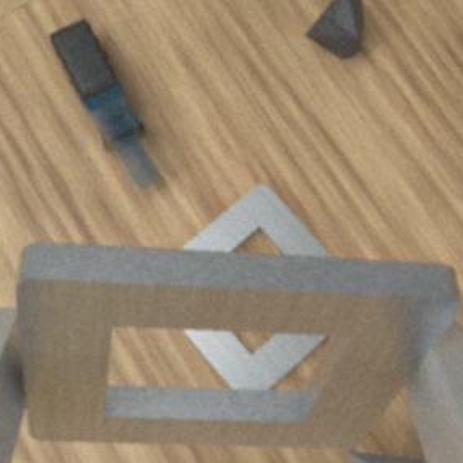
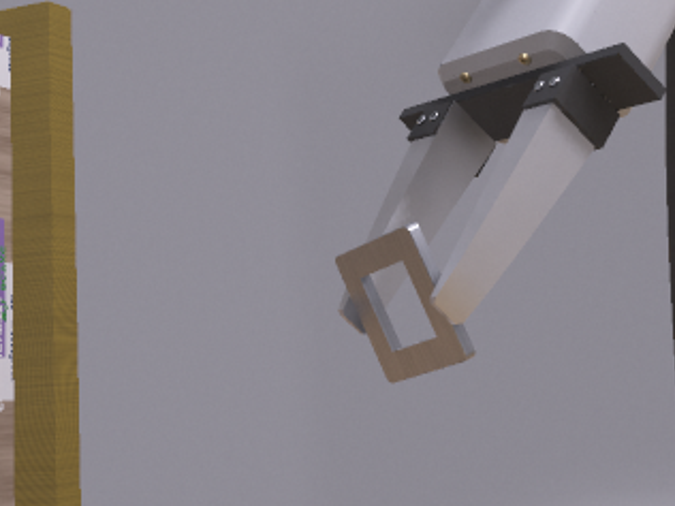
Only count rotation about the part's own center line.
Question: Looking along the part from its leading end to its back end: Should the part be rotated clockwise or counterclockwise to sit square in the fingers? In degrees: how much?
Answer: clockwise, 8°
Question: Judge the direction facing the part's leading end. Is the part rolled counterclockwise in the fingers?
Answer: yes
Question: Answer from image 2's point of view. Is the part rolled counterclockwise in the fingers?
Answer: yes
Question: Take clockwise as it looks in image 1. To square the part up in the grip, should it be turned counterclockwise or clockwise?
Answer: counterclockwise
